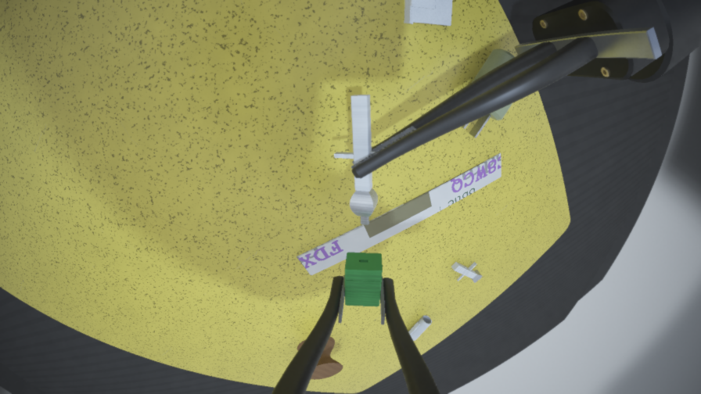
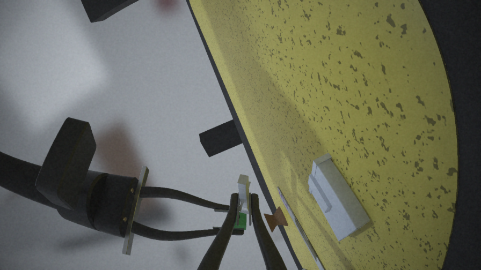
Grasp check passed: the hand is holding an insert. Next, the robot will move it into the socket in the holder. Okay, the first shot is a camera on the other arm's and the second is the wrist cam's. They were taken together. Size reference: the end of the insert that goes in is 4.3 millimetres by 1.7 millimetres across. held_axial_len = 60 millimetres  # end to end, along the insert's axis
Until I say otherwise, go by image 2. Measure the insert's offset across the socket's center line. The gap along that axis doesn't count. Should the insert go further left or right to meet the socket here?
left

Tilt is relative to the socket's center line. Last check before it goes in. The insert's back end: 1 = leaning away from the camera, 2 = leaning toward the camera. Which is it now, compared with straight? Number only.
1

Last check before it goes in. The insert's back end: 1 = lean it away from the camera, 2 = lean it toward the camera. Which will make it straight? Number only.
2

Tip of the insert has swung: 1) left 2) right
2
